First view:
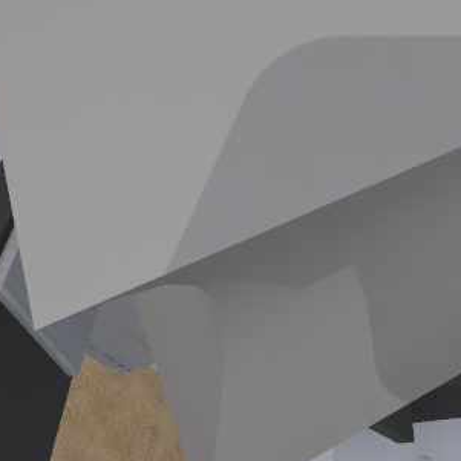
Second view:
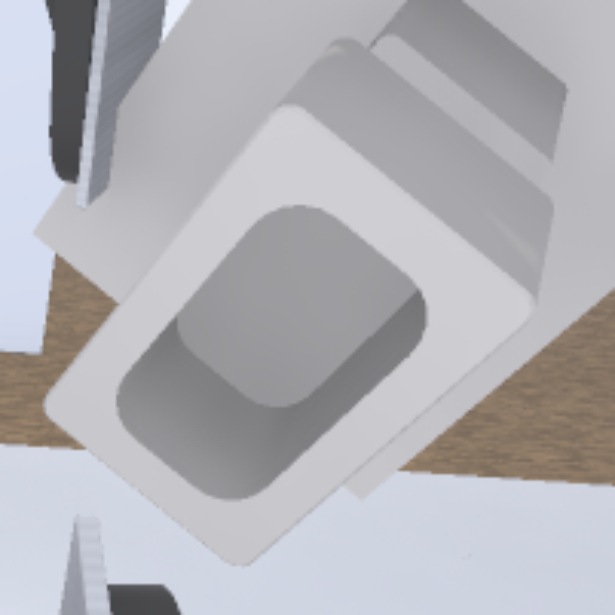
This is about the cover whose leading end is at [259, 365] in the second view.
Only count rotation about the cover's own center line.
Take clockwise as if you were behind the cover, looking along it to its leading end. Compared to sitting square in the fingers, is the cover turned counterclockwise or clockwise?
Counterclockwise

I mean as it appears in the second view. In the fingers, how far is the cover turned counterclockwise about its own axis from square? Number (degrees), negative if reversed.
-28.7

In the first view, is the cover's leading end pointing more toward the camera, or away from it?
Away

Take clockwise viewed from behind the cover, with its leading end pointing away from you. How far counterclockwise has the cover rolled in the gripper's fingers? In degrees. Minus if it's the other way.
28.7
